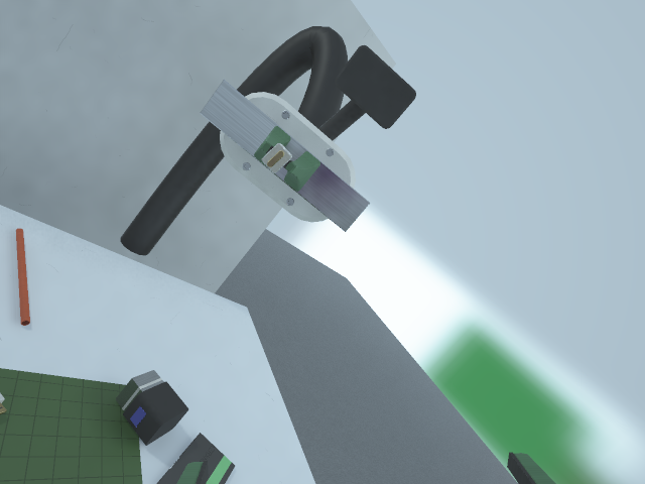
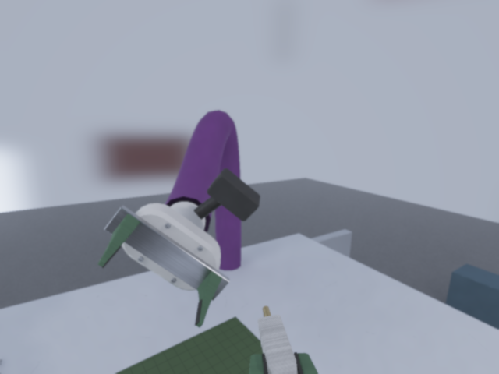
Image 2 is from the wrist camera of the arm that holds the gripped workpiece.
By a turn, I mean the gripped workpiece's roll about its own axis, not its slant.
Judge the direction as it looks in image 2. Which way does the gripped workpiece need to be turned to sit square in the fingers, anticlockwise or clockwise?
Clockwise
